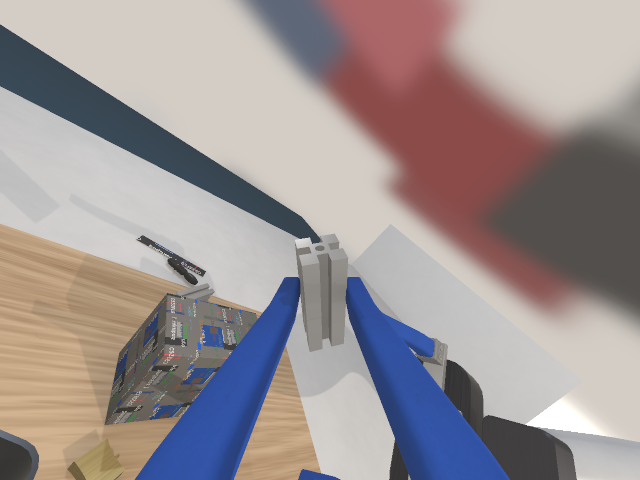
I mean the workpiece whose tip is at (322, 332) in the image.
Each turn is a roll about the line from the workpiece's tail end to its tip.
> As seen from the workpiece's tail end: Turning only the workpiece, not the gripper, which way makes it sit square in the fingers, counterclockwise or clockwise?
clockwise

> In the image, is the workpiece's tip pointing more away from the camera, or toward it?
away

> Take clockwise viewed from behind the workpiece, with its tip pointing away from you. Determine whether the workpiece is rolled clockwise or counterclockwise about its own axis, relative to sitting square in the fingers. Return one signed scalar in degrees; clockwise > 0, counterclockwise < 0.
-14
